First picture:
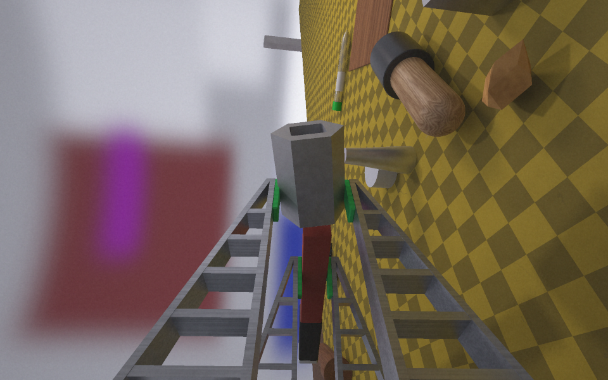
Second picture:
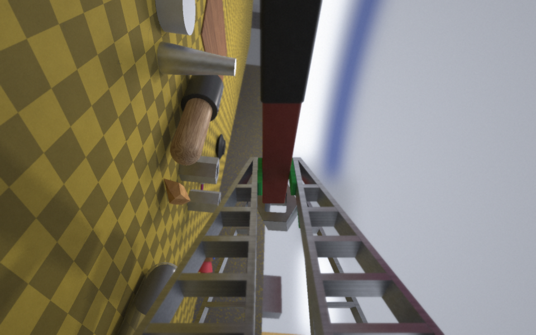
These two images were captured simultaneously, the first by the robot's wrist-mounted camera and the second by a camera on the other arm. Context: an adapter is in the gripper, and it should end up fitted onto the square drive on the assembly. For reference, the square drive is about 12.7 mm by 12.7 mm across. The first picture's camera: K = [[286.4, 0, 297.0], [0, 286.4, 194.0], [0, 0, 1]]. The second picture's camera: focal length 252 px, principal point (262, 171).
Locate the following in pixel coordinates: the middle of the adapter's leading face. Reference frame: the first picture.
(313, 211)
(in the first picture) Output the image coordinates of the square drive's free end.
(316, 226)
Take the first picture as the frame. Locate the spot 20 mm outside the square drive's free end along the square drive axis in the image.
(319, 191)
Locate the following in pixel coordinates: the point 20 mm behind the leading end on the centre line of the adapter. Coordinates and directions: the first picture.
(310, 169)
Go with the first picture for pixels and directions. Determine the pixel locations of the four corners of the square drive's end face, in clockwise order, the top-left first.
(302, 216), (329, 217), (331, 236), (303, 236)
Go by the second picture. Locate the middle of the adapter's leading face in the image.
(275, 201)
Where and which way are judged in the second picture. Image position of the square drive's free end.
(273, 193)
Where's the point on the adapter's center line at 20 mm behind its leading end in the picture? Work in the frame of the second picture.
(277, 209)
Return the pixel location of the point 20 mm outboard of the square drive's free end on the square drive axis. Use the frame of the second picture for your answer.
(272, 207)
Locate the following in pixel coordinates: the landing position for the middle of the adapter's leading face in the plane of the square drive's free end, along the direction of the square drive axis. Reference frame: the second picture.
(276, 194)
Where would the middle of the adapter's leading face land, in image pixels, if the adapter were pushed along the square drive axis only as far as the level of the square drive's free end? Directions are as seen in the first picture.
(312, 227)
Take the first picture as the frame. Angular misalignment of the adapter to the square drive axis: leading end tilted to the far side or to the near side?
Near side
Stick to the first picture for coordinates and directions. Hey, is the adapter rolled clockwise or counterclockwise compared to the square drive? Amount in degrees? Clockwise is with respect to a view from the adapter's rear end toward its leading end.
5° counterclockwise
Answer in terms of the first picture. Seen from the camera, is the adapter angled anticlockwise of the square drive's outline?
Yes
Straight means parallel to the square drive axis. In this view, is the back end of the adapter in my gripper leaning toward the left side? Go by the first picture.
Yes
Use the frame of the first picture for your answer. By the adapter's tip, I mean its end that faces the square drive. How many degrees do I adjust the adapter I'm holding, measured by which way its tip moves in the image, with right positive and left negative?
-7°
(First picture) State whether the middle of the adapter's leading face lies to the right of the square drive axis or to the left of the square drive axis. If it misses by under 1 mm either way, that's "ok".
Left
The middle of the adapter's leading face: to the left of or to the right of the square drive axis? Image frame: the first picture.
Left
